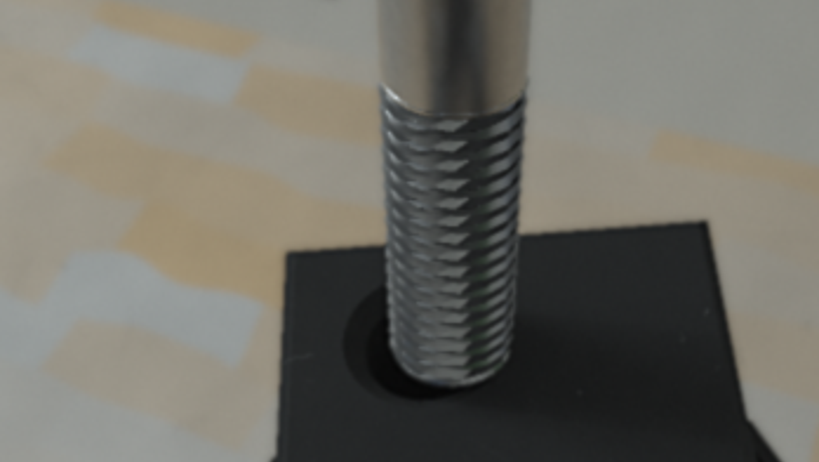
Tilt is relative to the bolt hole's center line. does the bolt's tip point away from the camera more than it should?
no
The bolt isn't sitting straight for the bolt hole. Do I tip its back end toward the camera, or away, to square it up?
Toward
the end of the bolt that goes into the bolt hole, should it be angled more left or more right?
right
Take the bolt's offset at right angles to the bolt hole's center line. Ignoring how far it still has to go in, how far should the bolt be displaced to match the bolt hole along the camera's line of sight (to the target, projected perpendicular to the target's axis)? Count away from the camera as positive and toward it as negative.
+1.7 mm
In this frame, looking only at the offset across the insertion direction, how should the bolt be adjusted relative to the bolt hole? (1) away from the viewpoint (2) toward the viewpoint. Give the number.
1
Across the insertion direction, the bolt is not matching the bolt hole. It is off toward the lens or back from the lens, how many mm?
Toward the lens, 1.7 mm.
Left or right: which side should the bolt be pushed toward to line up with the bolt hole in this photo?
left
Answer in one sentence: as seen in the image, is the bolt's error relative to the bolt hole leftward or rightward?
Its error is rightward.
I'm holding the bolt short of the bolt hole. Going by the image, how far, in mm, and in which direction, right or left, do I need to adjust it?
2.1 mm, left
